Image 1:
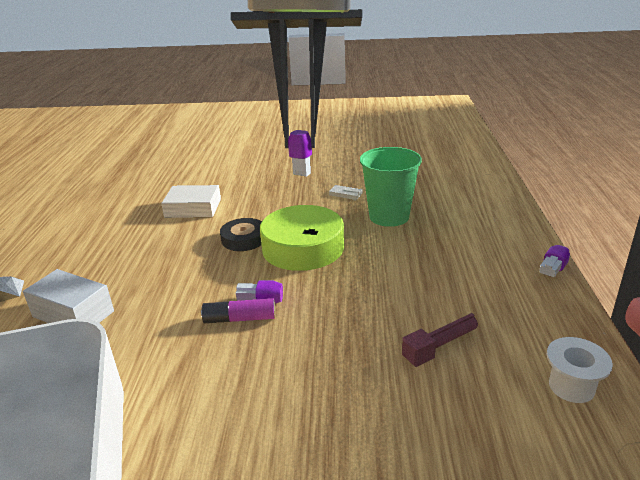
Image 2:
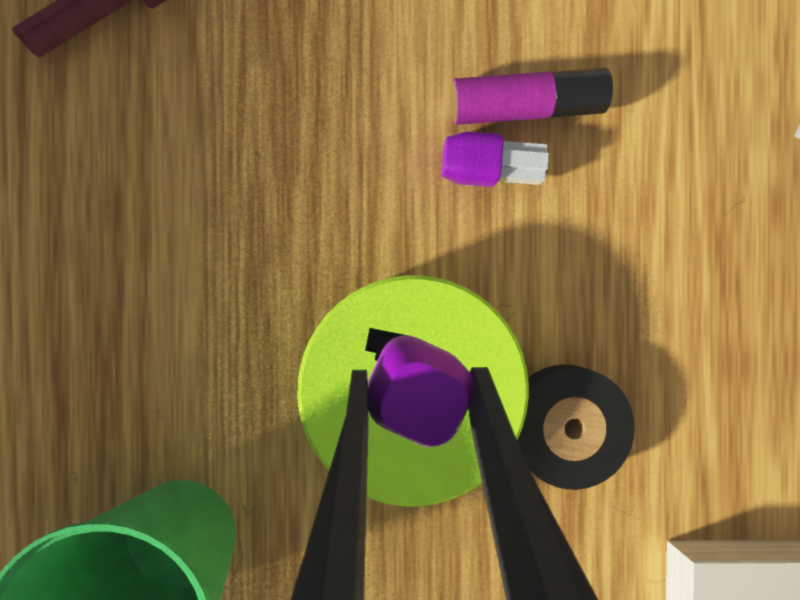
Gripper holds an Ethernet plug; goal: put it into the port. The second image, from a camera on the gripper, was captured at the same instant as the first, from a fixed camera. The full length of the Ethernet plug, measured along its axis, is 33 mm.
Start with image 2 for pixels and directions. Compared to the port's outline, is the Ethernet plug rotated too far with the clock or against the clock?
with
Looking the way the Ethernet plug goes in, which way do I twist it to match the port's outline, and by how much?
Counterclockwise, 13°
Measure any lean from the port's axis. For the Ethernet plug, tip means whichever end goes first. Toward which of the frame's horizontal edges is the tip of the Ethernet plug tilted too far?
Toward the top edge
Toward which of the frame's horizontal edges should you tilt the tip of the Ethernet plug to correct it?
Toward the bottom edge
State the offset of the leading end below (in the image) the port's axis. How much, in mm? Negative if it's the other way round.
+0.7
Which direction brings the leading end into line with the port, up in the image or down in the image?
Up
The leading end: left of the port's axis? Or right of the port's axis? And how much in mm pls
Right, 3.8 mm
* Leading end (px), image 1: (301,174)
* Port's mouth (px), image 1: (310,232)
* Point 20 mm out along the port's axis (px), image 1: (309,210)
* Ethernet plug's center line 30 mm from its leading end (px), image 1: (299,136)
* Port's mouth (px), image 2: (387,343)
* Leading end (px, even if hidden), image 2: (410,366)
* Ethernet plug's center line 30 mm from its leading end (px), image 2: (423,400)
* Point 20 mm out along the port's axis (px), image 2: (388,349)
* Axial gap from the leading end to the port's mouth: 51.0 mm
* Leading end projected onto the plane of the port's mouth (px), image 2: (400,345)
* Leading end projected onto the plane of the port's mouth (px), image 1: (305,232)
